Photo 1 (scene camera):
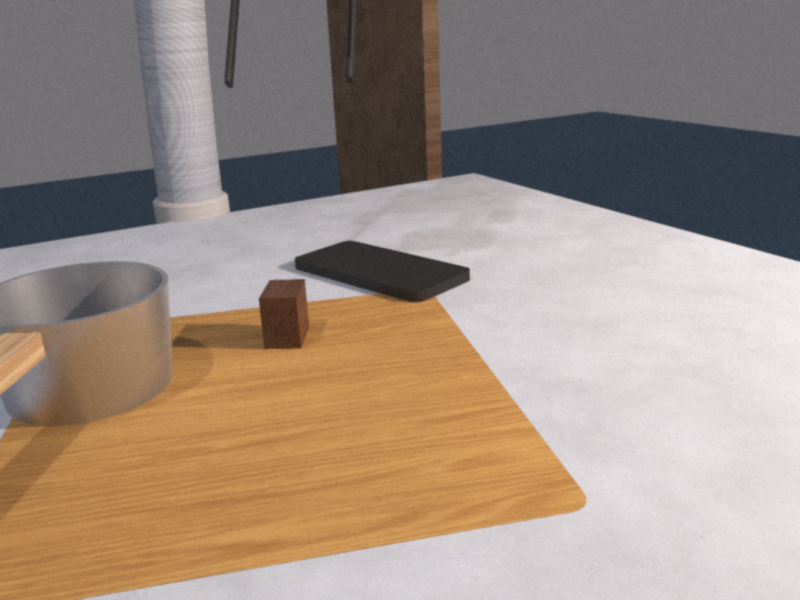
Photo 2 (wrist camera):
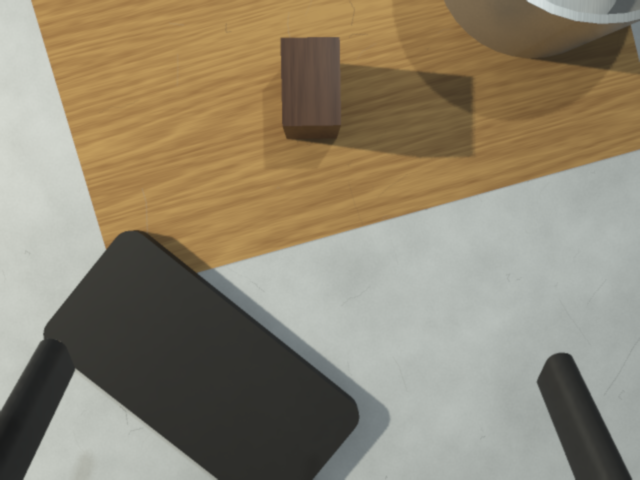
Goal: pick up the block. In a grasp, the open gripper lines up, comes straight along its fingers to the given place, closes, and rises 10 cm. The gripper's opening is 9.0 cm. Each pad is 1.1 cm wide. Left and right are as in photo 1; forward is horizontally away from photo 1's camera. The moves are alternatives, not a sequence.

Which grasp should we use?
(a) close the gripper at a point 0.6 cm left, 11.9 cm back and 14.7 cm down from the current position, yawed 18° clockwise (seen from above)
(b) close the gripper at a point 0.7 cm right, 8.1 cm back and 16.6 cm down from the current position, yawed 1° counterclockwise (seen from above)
(b)

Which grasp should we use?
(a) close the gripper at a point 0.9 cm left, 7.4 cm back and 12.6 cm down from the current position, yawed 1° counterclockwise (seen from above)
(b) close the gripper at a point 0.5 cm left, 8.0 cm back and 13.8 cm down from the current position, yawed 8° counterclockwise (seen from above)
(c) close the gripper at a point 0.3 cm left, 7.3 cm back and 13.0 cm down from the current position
(b)

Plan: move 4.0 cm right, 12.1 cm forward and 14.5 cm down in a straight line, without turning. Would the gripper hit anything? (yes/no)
no

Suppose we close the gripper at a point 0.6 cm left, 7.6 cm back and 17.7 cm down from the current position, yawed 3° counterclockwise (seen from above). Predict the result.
A finger hits the table on the way in.

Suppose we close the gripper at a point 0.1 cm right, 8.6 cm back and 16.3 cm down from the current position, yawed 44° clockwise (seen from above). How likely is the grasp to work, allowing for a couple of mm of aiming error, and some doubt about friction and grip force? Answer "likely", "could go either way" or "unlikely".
could go either way
